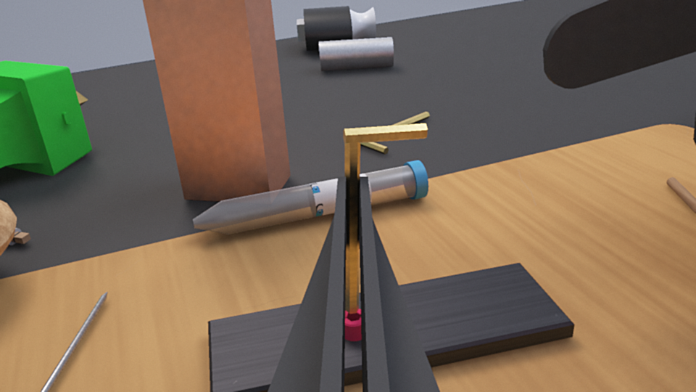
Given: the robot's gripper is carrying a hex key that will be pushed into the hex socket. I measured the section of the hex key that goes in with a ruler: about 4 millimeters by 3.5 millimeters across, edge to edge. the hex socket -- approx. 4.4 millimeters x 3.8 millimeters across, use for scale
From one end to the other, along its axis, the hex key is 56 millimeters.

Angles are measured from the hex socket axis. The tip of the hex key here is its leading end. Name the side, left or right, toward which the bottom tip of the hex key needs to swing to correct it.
right
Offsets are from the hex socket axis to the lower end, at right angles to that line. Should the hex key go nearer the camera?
Yes
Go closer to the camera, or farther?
Closer.
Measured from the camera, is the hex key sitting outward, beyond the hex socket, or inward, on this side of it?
Outward
